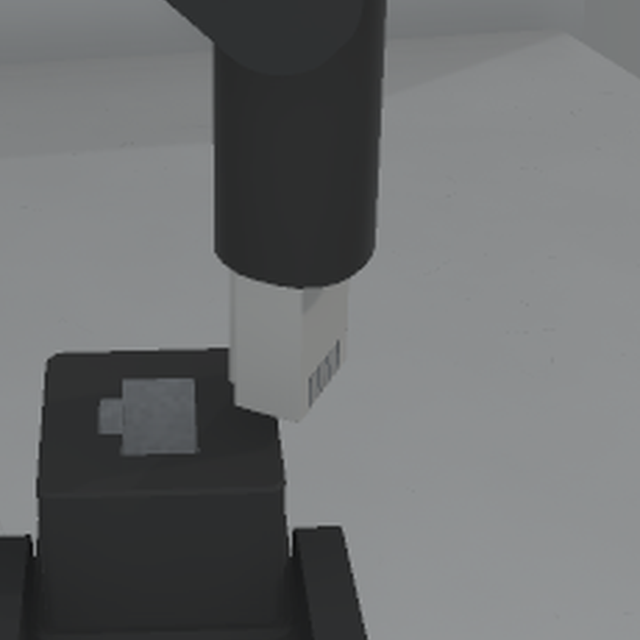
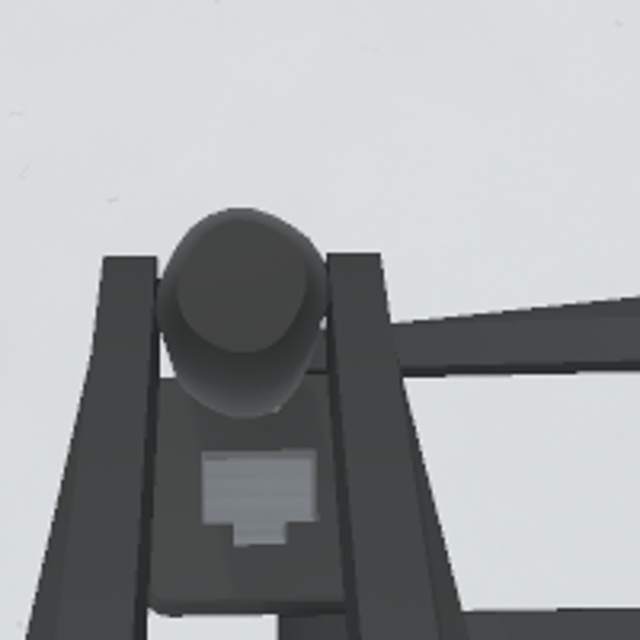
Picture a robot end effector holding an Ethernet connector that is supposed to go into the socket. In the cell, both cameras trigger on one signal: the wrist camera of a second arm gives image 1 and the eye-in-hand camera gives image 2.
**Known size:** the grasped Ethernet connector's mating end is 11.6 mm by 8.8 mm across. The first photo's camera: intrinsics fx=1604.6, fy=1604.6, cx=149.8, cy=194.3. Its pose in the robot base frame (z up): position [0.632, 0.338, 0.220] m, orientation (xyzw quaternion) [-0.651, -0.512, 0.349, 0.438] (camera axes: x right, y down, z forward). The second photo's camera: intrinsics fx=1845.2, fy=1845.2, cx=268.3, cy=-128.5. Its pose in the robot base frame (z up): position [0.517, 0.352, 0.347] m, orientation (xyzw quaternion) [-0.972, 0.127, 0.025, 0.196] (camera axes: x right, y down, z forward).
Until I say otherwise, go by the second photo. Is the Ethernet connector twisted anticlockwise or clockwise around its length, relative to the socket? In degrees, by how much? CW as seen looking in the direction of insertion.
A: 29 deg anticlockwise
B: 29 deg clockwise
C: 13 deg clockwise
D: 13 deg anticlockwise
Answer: B

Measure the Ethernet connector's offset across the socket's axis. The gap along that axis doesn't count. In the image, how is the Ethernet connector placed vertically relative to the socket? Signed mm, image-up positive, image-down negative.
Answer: +13 mm

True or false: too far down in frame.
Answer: False

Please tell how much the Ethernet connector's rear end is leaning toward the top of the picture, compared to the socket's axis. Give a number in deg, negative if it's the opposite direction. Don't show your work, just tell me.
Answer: 0

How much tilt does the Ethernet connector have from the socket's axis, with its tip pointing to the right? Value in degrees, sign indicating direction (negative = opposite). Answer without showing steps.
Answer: 0

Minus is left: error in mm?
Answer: -2 mm

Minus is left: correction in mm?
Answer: 2 mm
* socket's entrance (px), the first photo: (159, 415)
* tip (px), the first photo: (291, 384)
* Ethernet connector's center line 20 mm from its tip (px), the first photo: (295, 203)
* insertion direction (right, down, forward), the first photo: [0.03, 0.88, 0.47]
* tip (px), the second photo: (243, 358)
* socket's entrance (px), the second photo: (259, 486)
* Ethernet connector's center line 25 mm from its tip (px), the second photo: (242, 328)
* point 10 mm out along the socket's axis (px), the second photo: (259, 481)
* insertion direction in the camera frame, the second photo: [-0.01, 0.36, 0.93]
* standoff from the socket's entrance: 2 mm
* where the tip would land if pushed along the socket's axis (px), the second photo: (243, 360)
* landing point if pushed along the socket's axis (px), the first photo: (291, 402)

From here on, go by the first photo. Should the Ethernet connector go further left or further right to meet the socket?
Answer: left

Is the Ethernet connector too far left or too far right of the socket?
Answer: right
